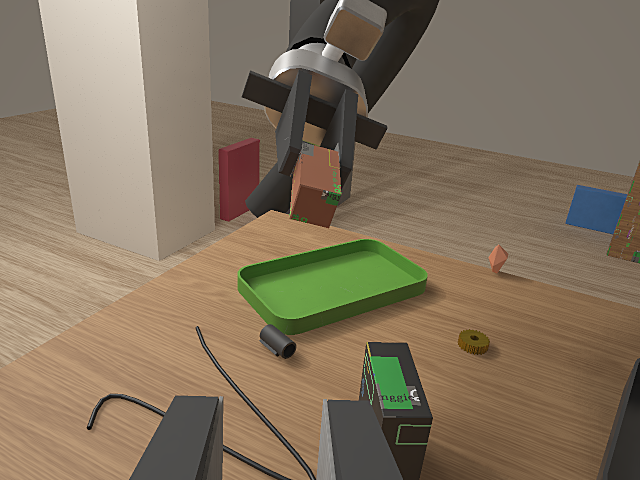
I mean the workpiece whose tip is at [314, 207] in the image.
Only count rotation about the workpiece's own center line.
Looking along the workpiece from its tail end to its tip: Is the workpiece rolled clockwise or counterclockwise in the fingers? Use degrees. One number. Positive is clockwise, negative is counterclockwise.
6
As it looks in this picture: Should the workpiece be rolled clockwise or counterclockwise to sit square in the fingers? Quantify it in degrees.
6° clockwise
